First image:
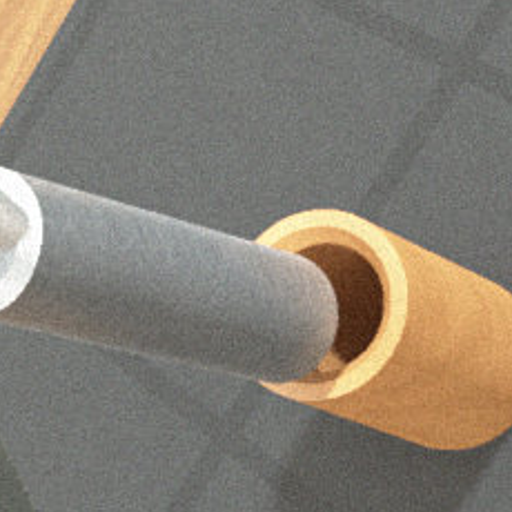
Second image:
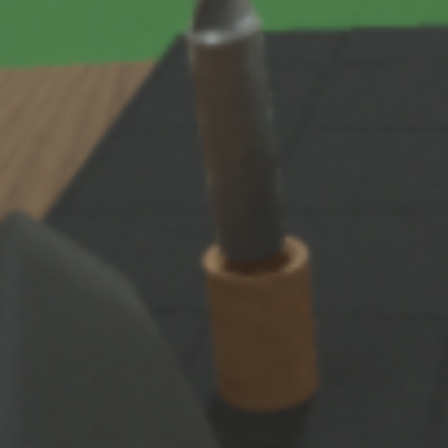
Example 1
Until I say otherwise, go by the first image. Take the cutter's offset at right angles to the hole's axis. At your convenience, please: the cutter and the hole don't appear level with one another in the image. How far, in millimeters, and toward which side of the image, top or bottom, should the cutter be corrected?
Toward the top, 2.5 mm

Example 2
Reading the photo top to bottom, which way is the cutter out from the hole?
Toward the bottom

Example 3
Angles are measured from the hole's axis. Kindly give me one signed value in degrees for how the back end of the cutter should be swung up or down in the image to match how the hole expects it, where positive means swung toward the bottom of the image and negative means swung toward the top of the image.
-4°

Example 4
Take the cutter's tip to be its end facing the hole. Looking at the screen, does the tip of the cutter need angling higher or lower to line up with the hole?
Lower

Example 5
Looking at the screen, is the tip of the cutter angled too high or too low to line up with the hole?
Too high
